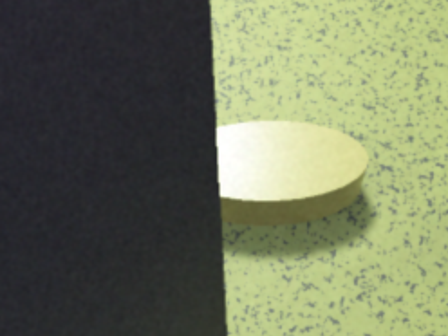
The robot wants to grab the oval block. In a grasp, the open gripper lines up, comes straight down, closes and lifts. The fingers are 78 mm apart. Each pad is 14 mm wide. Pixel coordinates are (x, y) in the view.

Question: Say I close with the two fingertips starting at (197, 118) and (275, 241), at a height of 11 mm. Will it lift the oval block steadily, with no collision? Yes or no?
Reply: Yes
